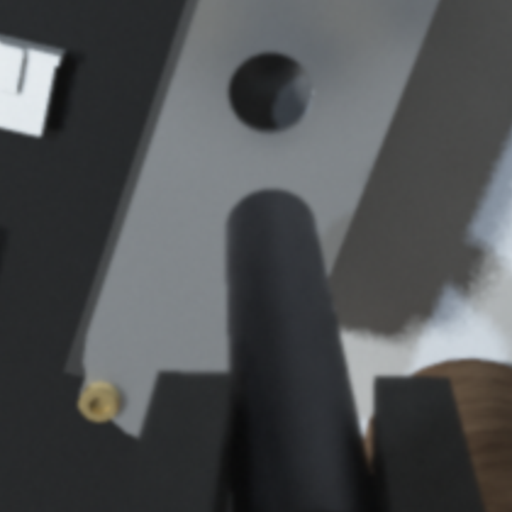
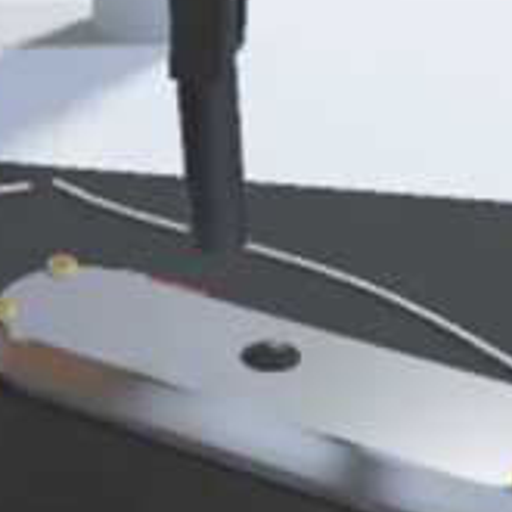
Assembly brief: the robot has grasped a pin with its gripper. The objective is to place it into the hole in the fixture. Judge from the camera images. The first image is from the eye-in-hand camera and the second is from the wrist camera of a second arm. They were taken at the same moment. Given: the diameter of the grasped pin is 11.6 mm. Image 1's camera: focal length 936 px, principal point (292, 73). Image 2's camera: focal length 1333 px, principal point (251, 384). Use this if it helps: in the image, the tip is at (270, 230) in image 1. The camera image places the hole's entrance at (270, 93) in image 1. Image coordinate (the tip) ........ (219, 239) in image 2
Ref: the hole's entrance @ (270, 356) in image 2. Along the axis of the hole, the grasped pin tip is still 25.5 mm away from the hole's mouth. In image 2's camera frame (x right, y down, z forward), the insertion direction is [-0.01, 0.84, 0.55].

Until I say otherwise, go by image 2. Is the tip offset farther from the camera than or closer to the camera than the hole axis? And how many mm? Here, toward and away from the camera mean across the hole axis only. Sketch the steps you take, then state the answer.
Image 2: tip at (219, 239), hole at (270, 356)
Image 1: tip at (270, 230), hole at (270, 93)
Let g be the gap along the axis, d the offset away from image 2's camera, and s the offset to the right in image 2
s ≈ -10.5 mm
In image 2 it looks 22.4 mm out along the axis: 0.85 g + 0.53 d + 0.01 s = 22.4
In image 1 it looks 0.2 mm across the axis (right is positive): -0.98 d - 0.18 s = 0.2
Solving: g = 25.4 mm, d = 1.7 mm
=> farther, 1.7 mm

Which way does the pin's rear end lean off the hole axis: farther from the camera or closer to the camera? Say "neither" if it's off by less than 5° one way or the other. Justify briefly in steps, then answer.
Tip at (219, 239)
30 mm back along its center line: (207, 95)
If it were straight, that would be at (219, 91)
The difference has a component of 3.0 px closer to the camera
At about 2.0 px/mm, that's 3.0 / 2.0 = 1.5 mm
Its rear end leans asin(1.5 / 30) = 3° that way, so its tip points farther from the camera
=> neither

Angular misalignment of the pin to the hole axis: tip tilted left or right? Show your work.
Tip at (219, 239)
30 mm back along its center line: (207, 95)
If it were straight, that would be at (219, 91)
The difference has a component of 11.4 px left
At about 5.5 px/mm, that's 11.4 / 5.5 = 2.1 mm
Its rear end leans asin(2.1 / 30) = 4° that way, so its tip points right
=> right

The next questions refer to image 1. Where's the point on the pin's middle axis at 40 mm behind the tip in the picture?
(297, 450)

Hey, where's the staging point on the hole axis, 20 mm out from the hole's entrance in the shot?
(269, 136)

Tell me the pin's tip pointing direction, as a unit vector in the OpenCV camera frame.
[-0.08, -0.32, 0.95]

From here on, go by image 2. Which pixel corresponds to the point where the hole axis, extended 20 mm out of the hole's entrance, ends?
(272, 269)

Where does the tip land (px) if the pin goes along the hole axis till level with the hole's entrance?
(219, 351)

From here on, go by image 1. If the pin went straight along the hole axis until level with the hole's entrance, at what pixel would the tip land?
(271, 160)
